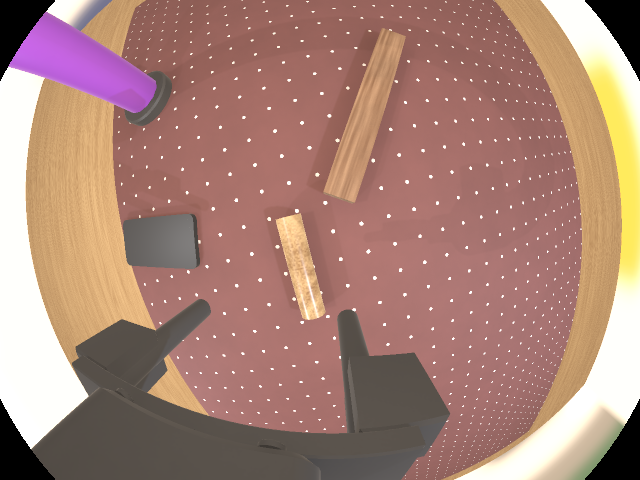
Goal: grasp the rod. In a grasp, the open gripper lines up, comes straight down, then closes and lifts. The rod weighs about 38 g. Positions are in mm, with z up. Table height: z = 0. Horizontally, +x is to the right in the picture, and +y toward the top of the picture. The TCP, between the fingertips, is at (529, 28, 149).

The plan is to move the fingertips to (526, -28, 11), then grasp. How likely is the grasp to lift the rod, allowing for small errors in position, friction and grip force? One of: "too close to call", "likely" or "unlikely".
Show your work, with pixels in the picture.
Open fingertips: (272, 303) and (327, 306)
Their height above the table: 11 mm
Way in: clear.
The fingers overlap it by 16 mm from their tips.
Width at the pads: 27 mm
Once gripped, the pads press on it about 10° from head-on.
Weight: about 38 g
Center of mass: (301, 267), 47 mm horizontally from the middle of where it's gripped
The pads can hold that.
Answer: likely
